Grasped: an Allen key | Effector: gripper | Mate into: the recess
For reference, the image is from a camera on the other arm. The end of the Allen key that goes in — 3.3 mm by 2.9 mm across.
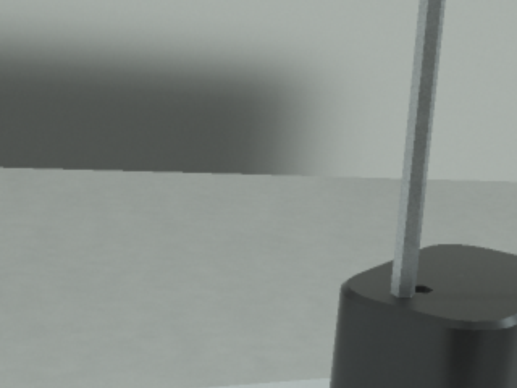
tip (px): (402, 294)
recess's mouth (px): (419, 288)
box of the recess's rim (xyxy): [405, 284, 432, 293]
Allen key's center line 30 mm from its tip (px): (425, 73)
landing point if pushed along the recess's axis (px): (402, 296)
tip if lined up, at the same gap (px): (419, 286)
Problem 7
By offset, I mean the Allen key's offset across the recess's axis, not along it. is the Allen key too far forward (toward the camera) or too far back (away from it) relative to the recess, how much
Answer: too far forward, 4.4 mm
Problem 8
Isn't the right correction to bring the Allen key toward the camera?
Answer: No
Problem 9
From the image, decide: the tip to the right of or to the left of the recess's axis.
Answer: left
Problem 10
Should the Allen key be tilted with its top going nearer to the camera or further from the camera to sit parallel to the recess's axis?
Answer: further
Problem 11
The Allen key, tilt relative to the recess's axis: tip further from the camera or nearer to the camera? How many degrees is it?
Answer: further, 6 degrees
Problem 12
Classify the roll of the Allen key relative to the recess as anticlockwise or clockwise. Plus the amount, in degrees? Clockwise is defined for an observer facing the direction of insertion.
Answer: Unclear from this view: probably between 15 degrees clockwise and 16 degrees anticlockwise. I'd look again from closer, or from another side.
